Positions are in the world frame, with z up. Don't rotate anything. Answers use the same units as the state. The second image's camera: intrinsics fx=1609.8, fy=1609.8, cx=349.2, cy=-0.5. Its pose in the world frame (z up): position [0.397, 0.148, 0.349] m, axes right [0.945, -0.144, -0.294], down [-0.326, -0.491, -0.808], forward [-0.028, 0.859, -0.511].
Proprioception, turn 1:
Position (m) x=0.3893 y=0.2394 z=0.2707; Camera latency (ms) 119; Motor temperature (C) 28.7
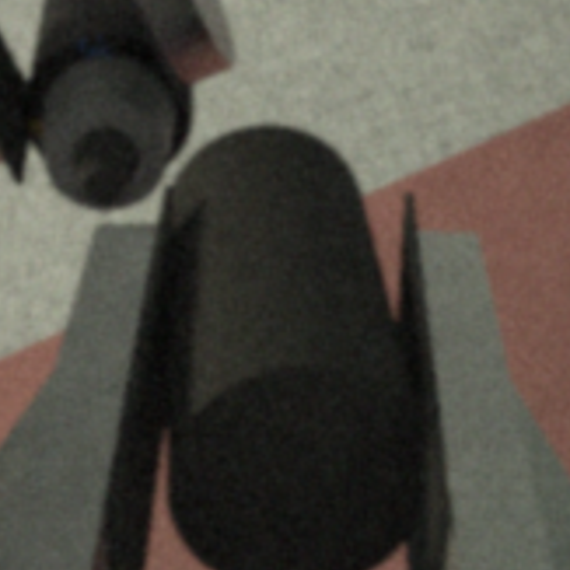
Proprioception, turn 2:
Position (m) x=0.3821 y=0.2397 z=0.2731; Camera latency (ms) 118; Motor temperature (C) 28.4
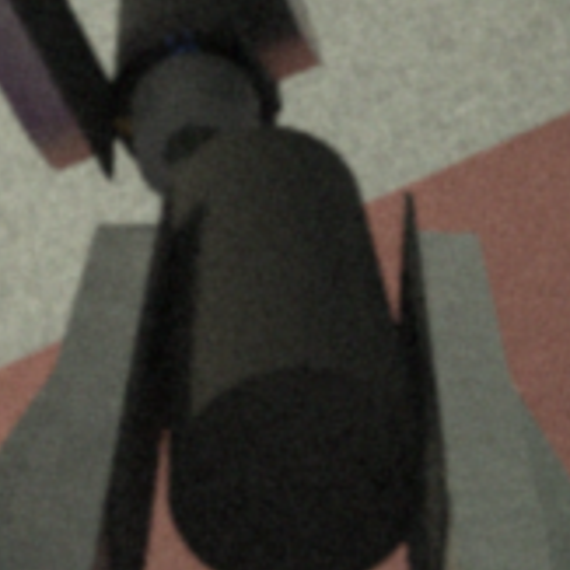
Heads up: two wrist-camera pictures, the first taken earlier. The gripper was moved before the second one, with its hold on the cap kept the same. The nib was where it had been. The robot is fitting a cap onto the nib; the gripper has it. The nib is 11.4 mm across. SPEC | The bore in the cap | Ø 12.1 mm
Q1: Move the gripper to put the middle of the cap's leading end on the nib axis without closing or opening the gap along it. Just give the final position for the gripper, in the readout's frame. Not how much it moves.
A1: x=0.3773 y=0.2400 z=0.2751
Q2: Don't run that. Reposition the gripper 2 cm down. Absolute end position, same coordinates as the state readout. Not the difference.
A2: x=0.3821 y=0.2397 z=0.2531
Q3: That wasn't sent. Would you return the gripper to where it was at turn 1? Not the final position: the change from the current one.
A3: x=0.0072 y=-0.0003 z=-0.0024
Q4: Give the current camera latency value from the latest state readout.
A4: 118 ms
